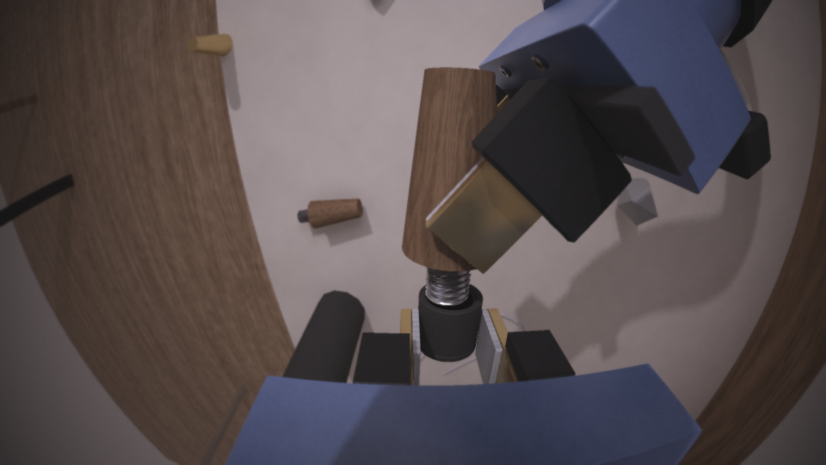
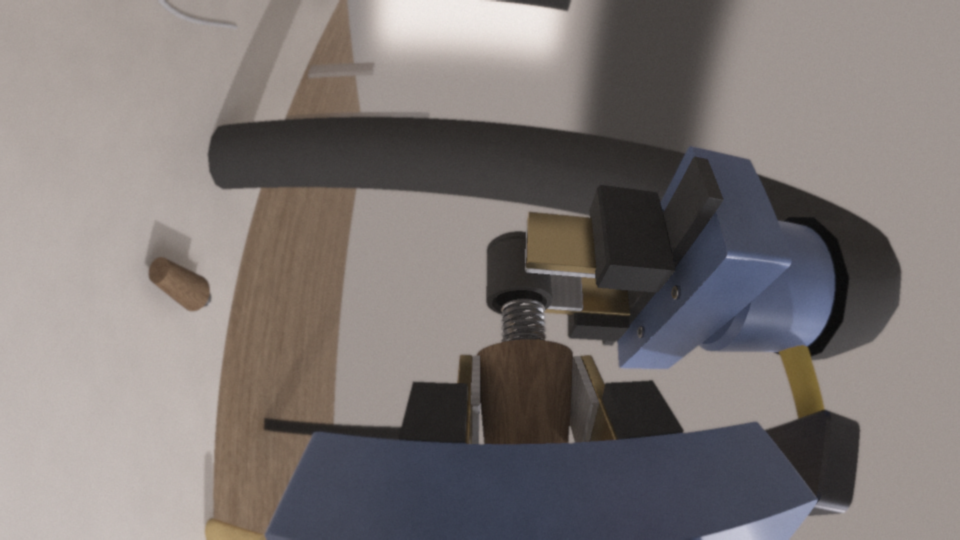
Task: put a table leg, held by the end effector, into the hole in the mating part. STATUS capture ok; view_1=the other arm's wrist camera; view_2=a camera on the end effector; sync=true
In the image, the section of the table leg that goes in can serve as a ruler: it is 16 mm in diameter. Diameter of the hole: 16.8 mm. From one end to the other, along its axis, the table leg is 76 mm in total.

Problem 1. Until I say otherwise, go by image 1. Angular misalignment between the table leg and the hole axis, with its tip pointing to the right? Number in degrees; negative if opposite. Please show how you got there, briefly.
Tip at [446, 294]
50 mm back along its center line: [456, 154]
If it were straight, that would be at [456, 154]
The difference has a component of 0.0 px to the left
At about 3.26 px/mm, that's 0.0 / 3.26 = 0.0 mm
Its back end leans asin(0.0 / 50) = 0° that way
So: 0
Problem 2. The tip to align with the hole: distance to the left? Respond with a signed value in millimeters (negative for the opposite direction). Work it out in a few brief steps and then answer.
Tip at [446, 294], hole at [451, 294]
Gap along the axis ≈ 0.9 mm
Pushed straight in, it lands at [446, 296]
Its miss has a component of 4.2 px to the left
Scale that way ≈ 2.74 px/mm
Offset = 4.2 / 2.74 = 1.5 mm
So: -1.5
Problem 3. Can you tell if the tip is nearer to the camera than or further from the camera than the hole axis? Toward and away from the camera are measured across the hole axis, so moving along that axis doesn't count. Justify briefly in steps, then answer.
Image 1: tip at [446, 294], hole at [451, 294]
Image 2: tip at [522, 307], hole at [519, 303]
Let g be the gap along the axis, d the offset away from image 1's camera, and s the offset to the right in image 1
s ≈ -1.5 mm
In image 1 it looks -0.1 mm out along the axis: 0.84 g + 0.54 d = -0.1
In image 2 it looks 1.2 mm across the axis (right is positive): -0.97 d + 0.26 s = 1.2
Solving: g = 0.9 mm, d = -1.6 mm
So: nearer
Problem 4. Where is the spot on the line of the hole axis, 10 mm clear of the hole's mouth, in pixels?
[453, 270]
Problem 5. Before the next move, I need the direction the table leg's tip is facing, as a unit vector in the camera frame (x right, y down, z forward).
[-0.02, 0.93, 0.38]
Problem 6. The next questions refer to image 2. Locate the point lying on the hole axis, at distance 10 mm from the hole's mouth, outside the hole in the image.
[520, 329]
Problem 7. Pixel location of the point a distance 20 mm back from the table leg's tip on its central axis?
[524, 360]
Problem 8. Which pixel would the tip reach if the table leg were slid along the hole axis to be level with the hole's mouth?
[522, 305]
